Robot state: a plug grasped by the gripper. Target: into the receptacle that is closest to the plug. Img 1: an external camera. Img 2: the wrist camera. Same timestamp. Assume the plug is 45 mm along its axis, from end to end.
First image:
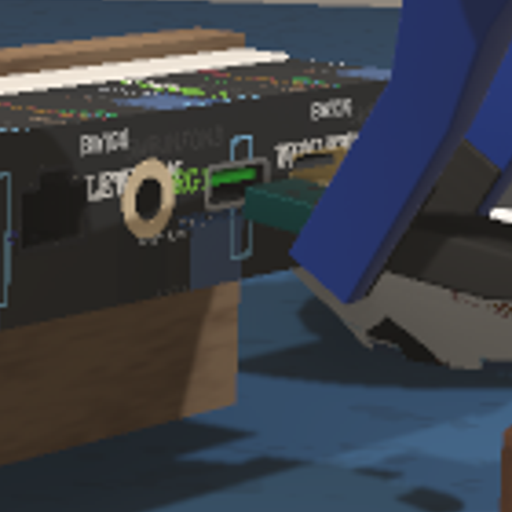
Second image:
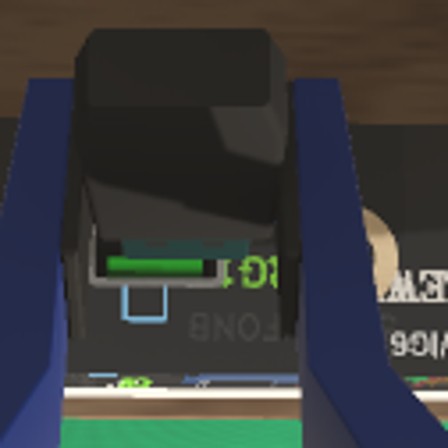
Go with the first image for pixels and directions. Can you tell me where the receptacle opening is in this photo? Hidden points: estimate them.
[237, 183]

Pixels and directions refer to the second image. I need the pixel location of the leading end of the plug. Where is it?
[186, 236]

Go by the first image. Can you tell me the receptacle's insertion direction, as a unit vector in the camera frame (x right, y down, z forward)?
[-0.87, -0.12, 0.48]

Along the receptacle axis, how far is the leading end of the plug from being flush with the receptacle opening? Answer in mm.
7.4 mm

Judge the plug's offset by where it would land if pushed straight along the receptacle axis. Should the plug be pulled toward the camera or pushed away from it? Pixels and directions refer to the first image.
pushed

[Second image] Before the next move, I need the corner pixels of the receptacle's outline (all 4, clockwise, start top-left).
[95, 229], [217, 231], [217, 279], [94, 278]

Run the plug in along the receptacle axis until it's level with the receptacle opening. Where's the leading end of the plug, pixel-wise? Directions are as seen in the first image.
[225, 191]

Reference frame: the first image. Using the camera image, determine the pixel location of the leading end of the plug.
[267, 197]

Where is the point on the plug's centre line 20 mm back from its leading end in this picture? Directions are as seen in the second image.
[183, 174]

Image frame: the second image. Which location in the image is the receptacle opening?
[156, 254]

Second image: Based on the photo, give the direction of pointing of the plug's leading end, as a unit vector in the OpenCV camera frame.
[0.00, 0.34, 0.94]

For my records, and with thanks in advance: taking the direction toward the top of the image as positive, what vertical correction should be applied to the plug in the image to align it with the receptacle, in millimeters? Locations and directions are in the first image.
+1.3 mm

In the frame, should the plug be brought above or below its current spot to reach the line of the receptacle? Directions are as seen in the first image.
Above

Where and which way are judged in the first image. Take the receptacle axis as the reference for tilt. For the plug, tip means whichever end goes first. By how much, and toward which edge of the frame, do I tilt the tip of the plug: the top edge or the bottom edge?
6.0° toward the bottom edge

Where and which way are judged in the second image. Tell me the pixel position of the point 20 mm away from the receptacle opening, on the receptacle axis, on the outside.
[164, 224]

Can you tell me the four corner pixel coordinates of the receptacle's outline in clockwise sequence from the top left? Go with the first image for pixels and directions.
[209, 171], [264, 161], [263, 195], [208, 205]

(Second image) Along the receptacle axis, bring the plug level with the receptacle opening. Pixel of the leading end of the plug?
[182, 247]

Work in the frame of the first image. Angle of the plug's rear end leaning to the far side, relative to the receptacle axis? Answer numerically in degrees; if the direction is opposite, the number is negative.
5.0

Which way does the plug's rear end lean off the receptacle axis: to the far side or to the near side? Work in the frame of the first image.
Far side
